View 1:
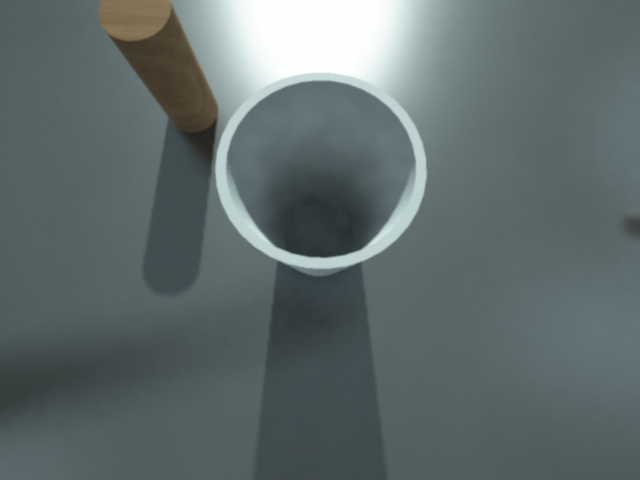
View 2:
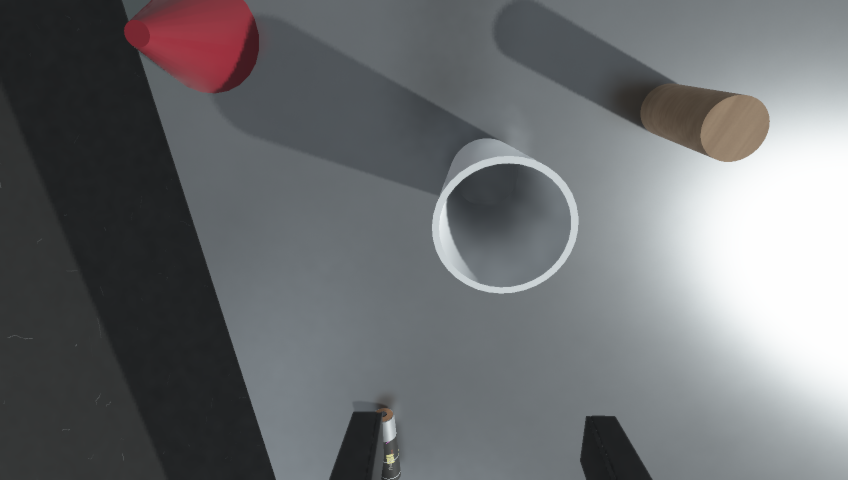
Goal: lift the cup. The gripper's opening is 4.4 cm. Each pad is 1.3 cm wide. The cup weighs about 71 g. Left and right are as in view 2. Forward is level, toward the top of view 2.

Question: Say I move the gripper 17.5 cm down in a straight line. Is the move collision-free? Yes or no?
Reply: Yes
